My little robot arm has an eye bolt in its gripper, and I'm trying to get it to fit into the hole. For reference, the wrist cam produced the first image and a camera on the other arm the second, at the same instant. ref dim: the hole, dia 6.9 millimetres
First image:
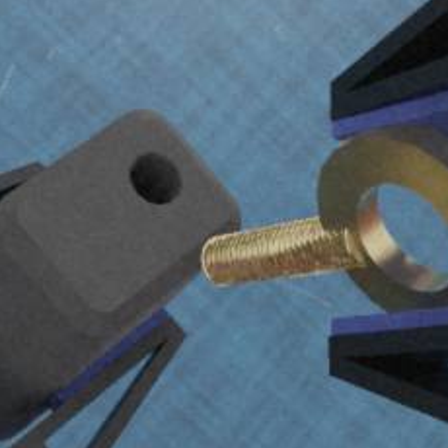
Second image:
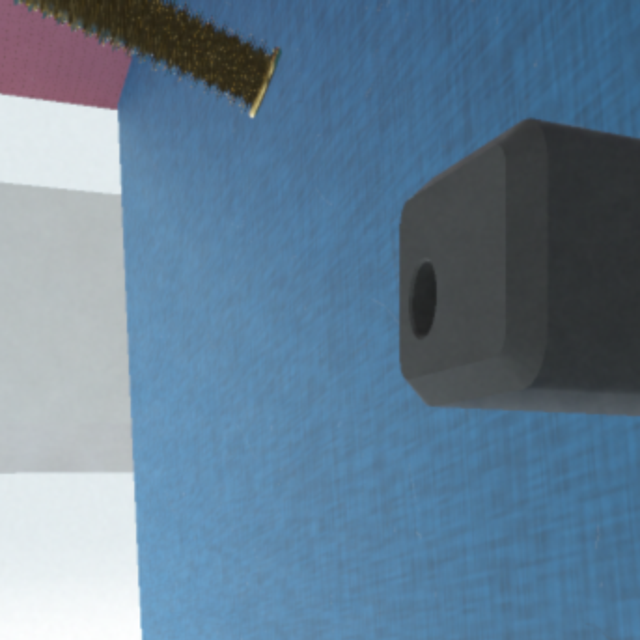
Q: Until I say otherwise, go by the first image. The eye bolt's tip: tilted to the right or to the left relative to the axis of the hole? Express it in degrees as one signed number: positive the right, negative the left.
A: -16.6
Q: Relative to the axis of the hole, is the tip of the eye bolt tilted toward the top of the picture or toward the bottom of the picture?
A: Up
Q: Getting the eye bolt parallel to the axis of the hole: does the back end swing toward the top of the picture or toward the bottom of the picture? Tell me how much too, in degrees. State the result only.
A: Up, 10.5°
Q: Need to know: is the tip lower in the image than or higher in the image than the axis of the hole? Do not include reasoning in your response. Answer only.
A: Lower
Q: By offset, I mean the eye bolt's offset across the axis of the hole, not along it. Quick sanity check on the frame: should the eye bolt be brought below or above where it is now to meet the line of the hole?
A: Above
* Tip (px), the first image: x=220, y=261
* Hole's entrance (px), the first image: x=156, y=178
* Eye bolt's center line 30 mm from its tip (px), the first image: x=399, y=232
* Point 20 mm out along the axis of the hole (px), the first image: x=209, y=111
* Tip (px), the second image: x=268, y=83
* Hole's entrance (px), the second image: x=422, y=298
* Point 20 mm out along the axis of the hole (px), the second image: x=187, y=276
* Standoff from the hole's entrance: 16 mm
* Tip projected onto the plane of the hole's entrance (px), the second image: x=460, y=118
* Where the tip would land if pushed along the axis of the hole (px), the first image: x=176, y=302
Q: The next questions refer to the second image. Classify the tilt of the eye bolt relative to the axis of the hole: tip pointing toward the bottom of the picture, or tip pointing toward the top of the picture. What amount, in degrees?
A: Down, 17.7°
